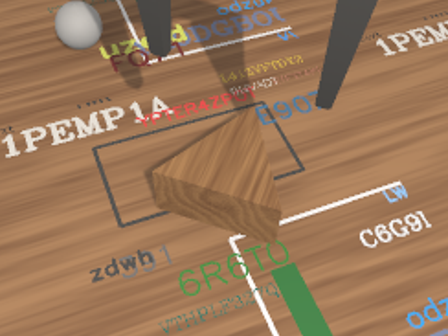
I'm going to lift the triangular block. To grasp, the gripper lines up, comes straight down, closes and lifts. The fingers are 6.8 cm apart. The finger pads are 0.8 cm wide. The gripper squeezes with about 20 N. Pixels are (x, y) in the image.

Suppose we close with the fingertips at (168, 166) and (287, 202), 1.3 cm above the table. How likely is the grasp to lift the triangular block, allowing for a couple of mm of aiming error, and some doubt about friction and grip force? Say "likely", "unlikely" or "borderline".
borderline
